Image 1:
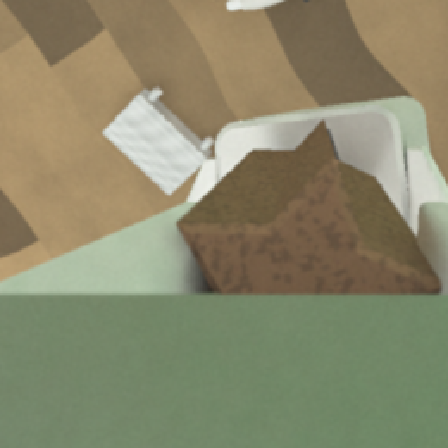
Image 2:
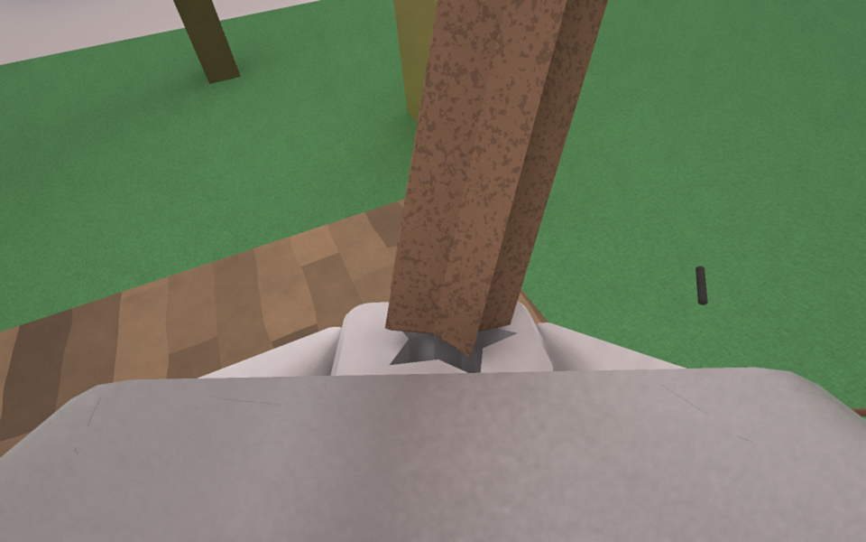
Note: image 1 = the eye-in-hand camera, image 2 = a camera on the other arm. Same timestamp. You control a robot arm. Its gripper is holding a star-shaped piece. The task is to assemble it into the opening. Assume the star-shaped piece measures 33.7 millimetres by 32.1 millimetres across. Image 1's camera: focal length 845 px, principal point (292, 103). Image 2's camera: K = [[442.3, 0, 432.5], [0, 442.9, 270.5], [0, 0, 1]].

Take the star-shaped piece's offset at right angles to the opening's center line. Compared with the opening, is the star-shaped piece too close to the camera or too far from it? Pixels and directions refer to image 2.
Too far

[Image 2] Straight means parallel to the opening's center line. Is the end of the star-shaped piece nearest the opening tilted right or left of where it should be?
left

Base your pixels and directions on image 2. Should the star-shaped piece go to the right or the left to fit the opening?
It should go to the right.

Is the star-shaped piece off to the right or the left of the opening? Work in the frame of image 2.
It's off to the left.

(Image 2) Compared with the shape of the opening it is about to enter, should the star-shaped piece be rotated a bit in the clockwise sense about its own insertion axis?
No

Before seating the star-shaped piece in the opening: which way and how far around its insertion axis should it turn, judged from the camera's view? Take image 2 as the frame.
counterclockwise 2°
